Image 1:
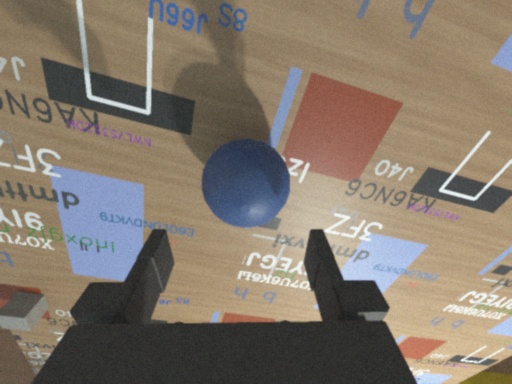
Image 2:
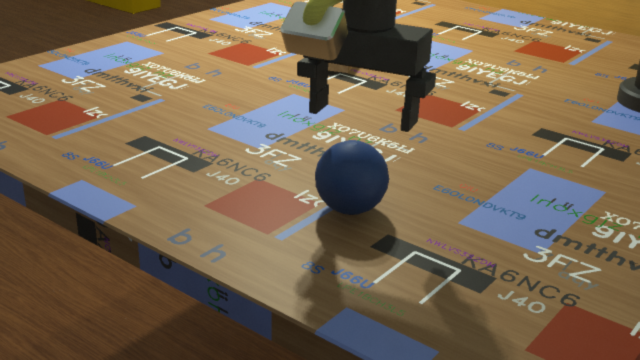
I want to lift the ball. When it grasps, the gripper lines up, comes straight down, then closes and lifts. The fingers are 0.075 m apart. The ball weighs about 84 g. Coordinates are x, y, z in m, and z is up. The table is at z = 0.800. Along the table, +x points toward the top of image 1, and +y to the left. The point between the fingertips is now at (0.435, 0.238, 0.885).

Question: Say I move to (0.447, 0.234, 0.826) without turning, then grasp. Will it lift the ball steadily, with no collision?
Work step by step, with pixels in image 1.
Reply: Open fingertips: (196, 178) and (294, 179)
Their height above the table: 0.026 m
Way in: clear.
The fingers overlap it by 0.038 m from their tips.
Width at the pads: 0.064 m
Once gripped, the pads press on it head-on.
Weight: about 84 g
Center of mass: (246, 183), 0.001 m horizontally from the middle of where it's gripped
The pads can hold that.
Answer: Yes

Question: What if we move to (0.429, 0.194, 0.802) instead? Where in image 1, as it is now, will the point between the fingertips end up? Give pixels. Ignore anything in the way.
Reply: (291, 183)

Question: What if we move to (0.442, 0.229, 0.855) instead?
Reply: (253, 205)
